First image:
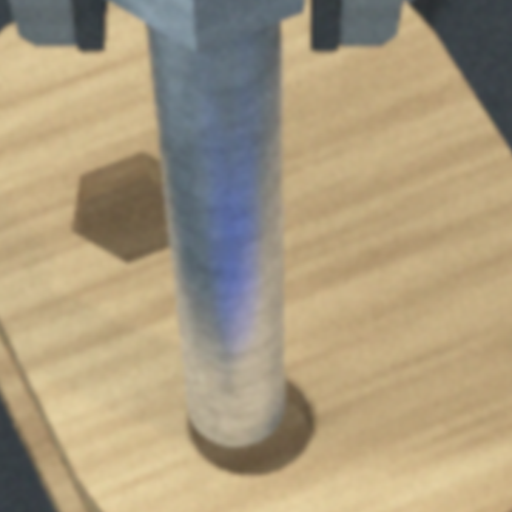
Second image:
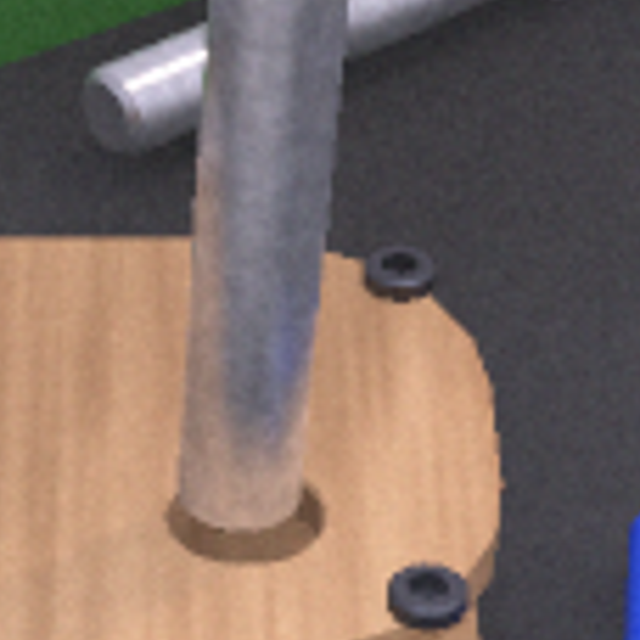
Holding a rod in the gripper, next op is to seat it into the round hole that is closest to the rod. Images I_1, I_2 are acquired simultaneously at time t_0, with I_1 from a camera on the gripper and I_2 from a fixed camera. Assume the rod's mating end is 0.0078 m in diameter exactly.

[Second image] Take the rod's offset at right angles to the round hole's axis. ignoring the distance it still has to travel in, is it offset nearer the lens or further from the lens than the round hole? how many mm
nearer the lens, 1.0 mm

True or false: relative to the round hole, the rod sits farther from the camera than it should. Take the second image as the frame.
False

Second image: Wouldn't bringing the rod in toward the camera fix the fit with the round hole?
No

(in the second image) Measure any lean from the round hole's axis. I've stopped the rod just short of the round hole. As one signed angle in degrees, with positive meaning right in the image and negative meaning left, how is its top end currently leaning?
4°

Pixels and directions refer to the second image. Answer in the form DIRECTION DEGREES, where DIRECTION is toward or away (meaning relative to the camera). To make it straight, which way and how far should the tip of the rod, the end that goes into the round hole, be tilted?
toward 2

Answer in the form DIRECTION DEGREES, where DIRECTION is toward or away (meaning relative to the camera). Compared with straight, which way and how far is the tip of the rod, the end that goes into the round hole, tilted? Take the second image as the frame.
away 2
